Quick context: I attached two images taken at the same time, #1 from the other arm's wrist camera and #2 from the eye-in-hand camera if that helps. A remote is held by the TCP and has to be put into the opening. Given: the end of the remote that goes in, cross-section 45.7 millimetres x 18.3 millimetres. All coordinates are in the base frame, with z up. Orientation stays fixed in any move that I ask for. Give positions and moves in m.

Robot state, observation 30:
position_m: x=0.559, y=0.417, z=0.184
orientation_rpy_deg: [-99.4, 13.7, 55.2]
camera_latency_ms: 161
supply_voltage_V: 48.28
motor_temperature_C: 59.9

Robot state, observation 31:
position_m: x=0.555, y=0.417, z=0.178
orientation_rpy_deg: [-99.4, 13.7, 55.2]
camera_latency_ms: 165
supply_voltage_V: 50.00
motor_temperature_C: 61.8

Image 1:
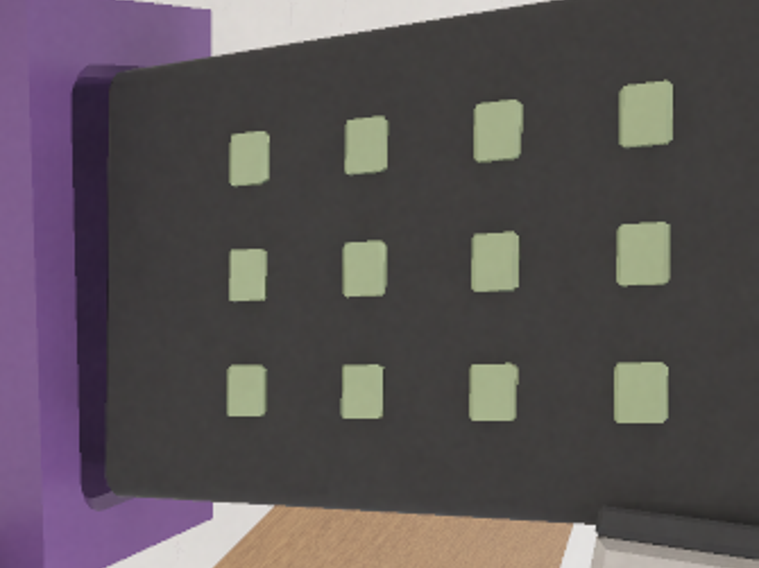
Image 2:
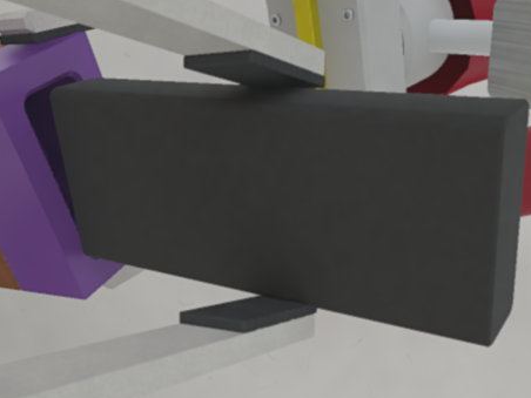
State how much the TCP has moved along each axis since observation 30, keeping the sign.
x=-0.004, y=0.000, z=-0.006
